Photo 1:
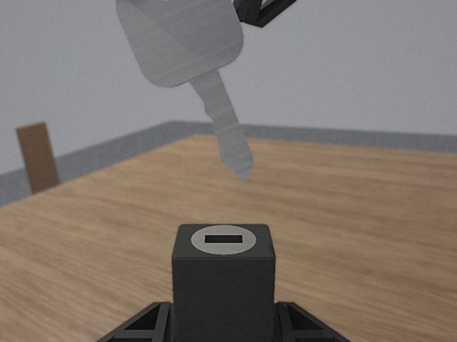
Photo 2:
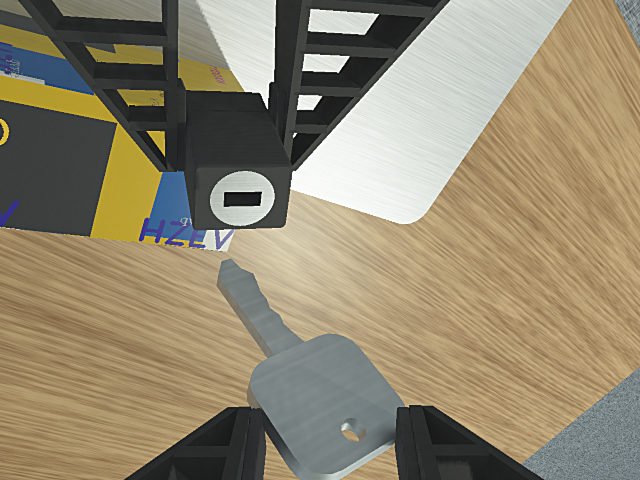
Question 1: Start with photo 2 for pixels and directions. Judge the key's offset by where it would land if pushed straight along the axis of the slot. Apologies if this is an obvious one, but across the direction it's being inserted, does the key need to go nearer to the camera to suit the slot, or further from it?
nearer
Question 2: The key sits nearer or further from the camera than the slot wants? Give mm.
Further, 7.2 mm.
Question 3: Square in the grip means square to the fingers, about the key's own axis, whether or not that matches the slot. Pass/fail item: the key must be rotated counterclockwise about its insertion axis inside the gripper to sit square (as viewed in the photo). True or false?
True
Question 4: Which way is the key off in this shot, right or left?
It's off to the left.
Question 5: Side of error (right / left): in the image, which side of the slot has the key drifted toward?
Left
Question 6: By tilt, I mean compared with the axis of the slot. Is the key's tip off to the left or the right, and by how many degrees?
The left, 19°
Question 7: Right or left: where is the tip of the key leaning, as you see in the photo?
left
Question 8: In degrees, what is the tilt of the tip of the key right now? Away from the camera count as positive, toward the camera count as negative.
-15°
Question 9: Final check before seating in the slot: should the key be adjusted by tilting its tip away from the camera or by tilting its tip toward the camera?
It should be adjusted by tilting its tip 15° away from the camera.
